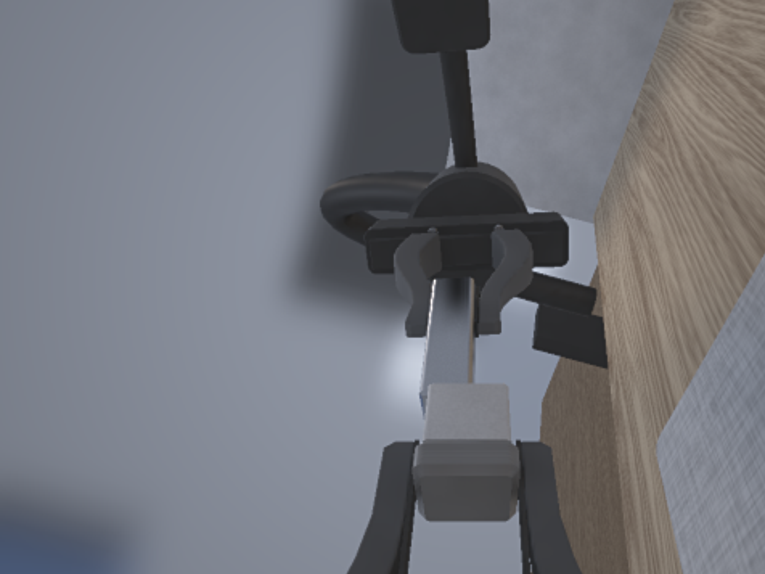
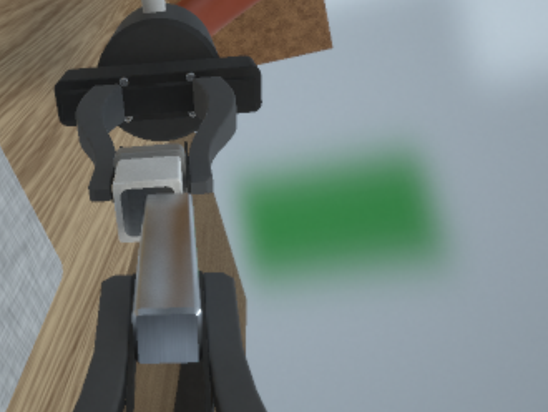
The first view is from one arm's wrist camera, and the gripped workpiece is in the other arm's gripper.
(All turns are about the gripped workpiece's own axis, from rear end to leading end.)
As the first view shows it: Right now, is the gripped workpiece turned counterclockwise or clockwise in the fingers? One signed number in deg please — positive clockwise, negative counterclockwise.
0
